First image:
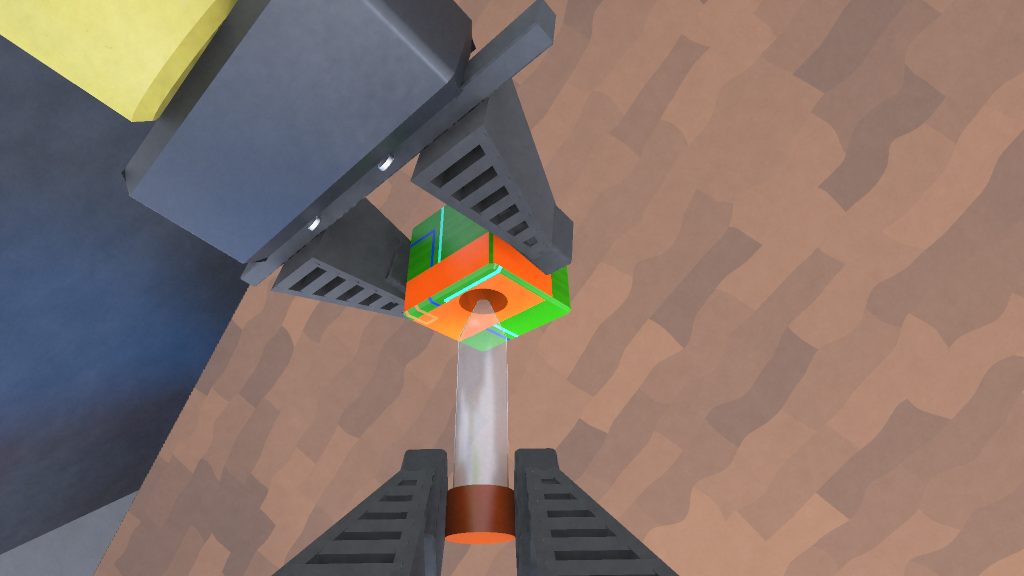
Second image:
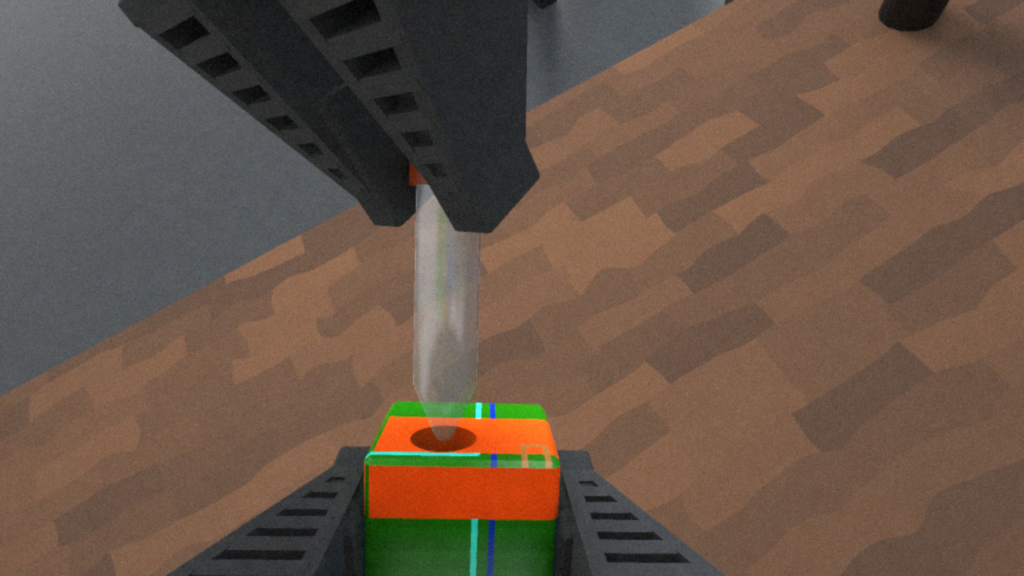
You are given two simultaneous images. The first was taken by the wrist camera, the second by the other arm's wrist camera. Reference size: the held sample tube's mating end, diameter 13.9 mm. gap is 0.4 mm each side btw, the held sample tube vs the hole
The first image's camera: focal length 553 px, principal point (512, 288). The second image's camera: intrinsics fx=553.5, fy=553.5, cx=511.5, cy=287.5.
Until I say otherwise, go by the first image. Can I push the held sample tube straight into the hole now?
Yes. It's lined up and straight, so guide it straight in.
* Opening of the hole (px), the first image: (483, 301)
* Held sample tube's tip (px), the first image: (483, 302)
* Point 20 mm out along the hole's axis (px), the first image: (482, 362)
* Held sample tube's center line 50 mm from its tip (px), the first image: (481, 470)
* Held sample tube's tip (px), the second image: (443, 437)
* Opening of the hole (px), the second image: (443, 437)
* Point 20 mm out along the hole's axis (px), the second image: (445, 350)
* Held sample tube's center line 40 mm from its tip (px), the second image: (448, 259)
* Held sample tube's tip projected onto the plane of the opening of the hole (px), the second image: (443, 437)
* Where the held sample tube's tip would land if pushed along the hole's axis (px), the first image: (483, 301)
